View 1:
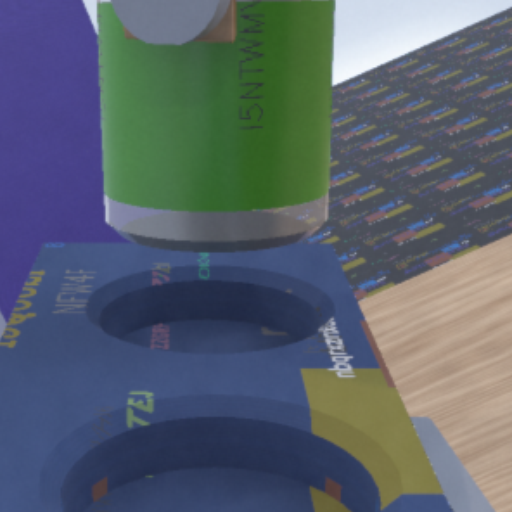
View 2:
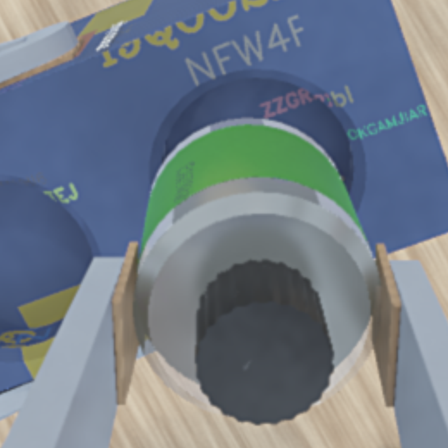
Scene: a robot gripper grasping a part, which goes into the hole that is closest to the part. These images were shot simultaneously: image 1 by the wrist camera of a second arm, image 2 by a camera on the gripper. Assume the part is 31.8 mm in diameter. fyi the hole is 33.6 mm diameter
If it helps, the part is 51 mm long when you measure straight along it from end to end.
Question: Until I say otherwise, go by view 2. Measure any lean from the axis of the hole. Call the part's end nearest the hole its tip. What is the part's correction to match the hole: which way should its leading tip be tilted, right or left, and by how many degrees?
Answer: Right, 3 degrees
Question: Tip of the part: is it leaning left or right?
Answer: Left.
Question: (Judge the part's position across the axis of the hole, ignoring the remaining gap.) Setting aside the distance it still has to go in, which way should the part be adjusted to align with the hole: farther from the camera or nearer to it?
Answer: Nearer
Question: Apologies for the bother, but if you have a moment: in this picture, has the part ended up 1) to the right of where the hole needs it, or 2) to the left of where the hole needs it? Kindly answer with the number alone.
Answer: 2
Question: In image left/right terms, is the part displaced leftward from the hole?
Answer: Yes
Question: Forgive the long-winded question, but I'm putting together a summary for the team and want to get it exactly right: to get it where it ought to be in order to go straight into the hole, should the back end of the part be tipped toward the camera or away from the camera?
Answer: Away
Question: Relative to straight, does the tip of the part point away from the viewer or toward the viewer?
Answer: away
